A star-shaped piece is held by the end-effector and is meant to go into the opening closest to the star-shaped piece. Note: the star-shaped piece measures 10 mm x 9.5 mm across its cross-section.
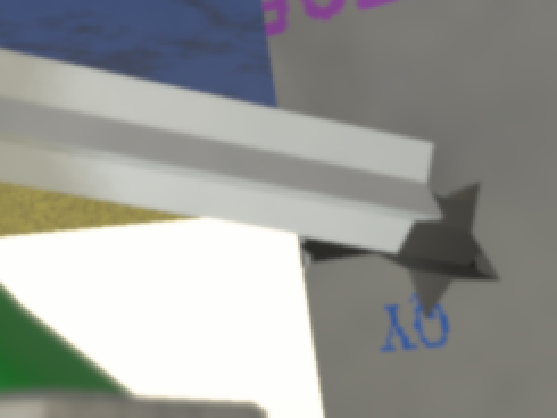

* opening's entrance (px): (432, 238)
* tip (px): (407, 190)
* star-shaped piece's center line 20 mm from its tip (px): (216, 152)
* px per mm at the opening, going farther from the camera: 11.0
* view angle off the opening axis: 31°
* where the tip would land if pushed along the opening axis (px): (416, 192)
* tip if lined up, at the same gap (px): (424, 237)
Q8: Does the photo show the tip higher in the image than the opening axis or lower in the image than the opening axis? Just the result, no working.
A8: higher
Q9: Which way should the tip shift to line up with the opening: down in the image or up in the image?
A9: down
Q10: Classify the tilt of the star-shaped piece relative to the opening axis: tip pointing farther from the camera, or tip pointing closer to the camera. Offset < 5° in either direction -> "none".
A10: closer
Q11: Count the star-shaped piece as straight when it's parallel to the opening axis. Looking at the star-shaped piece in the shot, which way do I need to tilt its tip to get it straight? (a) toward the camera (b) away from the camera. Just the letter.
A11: b
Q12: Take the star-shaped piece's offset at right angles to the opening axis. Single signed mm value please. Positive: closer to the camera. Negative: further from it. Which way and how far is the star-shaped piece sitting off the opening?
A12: -1.9
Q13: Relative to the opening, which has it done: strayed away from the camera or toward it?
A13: away
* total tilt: 15°
